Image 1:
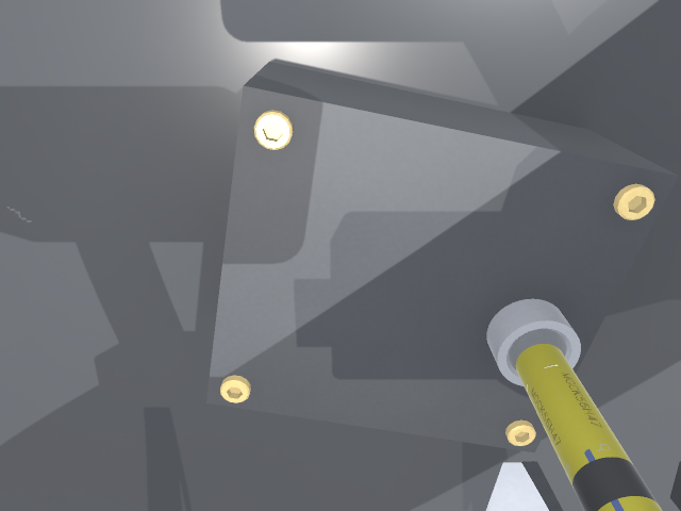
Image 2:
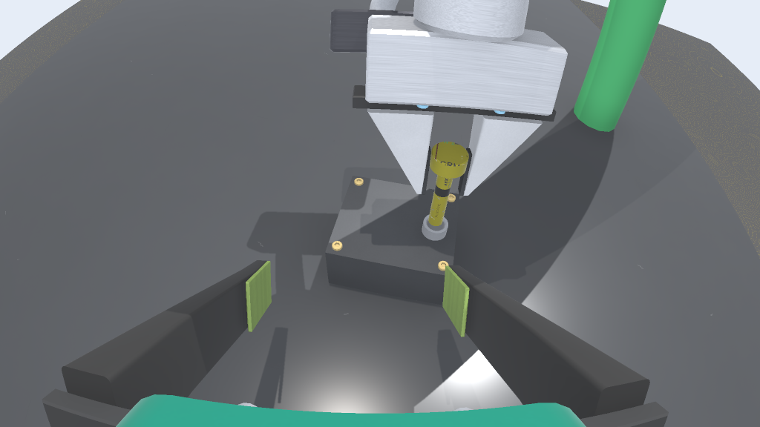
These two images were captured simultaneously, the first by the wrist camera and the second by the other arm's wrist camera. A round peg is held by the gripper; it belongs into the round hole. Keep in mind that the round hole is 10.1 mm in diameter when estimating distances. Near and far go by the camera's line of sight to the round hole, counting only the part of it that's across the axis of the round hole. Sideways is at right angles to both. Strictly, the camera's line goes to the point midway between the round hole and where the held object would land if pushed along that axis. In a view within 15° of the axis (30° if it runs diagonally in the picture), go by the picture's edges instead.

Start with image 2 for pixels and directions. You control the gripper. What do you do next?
It's lined up and straight, so push it straight in.
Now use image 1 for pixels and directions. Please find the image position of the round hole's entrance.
x=538, y=355
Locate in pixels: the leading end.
x=539, y=362
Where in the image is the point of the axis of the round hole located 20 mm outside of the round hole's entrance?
x=589, y=443
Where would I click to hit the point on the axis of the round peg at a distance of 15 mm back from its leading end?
x=576, y=428
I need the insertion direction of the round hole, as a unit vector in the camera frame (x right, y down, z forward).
[0.00, -0.44, 0.90]
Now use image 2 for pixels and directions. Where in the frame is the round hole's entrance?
x=435, y=223
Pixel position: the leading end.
x=435, y=220
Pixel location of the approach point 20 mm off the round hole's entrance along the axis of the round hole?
x=441, y=199
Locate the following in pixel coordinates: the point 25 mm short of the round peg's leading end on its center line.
x=442, y=189
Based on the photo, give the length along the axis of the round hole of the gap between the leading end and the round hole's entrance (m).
0.002 m
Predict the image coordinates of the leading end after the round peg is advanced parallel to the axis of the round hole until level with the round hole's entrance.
x=434, y=223
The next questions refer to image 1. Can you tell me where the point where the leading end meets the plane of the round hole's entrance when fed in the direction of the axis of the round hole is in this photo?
x=535, y=354
